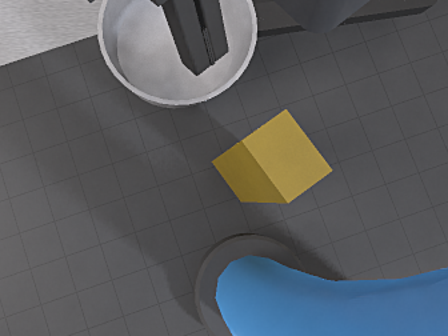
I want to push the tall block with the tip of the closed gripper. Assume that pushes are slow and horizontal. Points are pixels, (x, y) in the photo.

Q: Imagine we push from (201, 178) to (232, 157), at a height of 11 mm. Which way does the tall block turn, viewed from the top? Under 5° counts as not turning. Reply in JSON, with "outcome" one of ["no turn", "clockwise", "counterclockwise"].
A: {"outcome": "clockwise"}

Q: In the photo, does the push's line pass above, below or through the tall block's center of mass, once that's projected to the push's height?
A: Above it

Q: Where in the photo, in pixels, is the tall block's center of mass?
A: (258, 165)

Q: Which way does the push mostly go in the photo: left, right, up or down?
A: right
